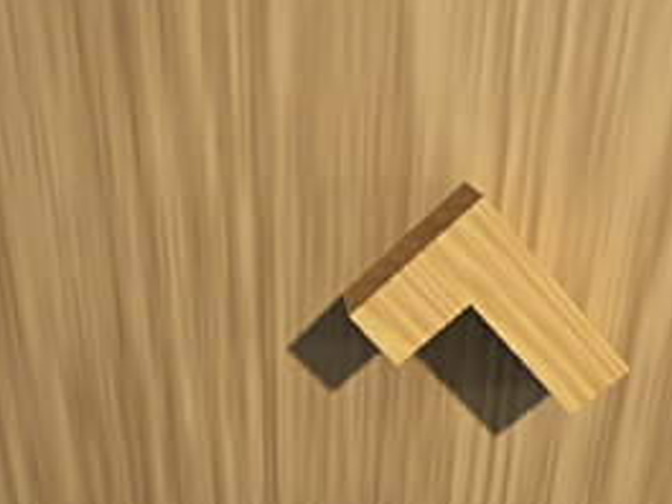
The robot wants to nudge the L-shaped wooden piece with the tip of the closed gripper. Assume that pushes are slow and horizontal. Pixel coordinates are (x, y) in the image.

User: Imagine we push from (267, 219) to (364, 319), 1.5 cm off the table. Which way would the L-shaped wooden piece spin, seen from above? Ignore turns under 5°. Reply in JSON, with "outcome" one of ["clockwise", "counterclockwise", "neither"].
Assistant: {"outcome": "counterclockwise"}
